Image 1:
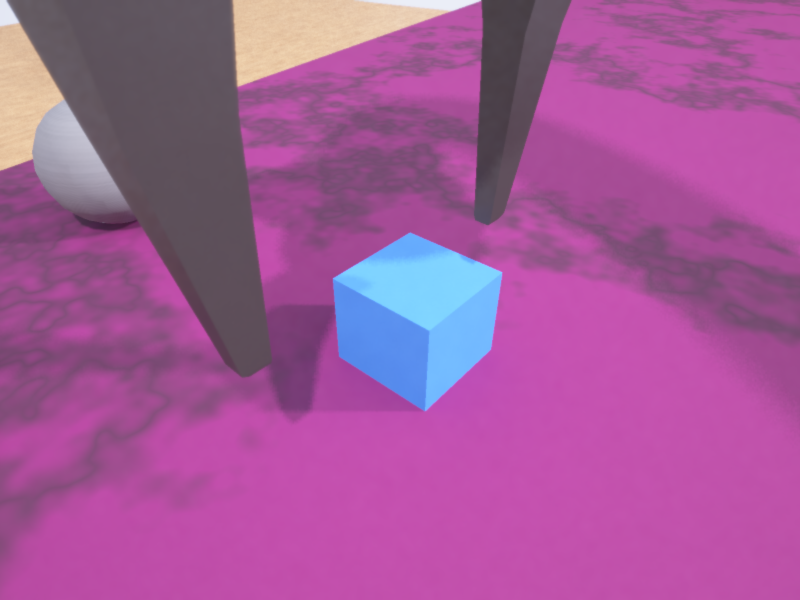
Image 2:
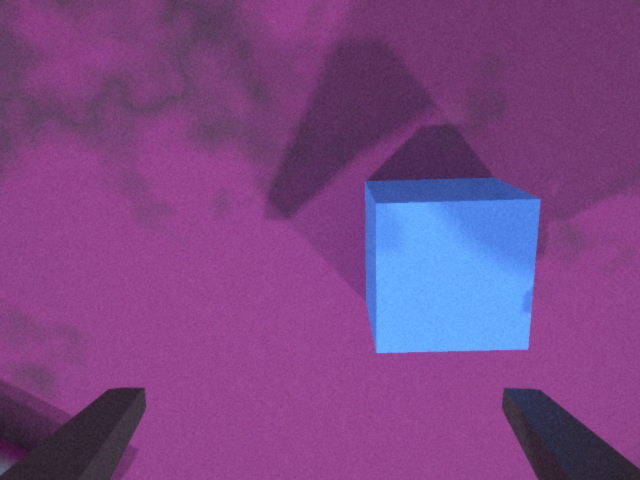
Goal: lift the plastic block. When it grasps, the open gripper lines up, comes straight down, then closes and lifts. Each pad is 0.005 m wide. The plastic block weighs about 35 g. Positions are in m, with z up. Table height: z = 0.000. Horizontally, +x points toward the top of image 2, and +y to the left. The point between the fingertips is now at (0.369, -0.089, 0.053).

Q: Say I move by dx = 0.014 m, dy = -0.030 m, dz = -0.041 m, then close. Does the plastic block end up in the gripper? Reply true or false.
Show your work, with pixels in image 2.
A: Open fingertips: (305, 262) and (568, 262)
Their height above the table: 0.011 m
Way in: clear.
The fingers overlap it by 0.019 m from their tips.
Width at the pads: 0.035 m
Once gripped, the pads press on it head-on.
Weight: about 35 g
Center of mass: (440, 258), 0.002 m horizontally from the middle of where it's gripped
The pads can hold that.
Answer: true
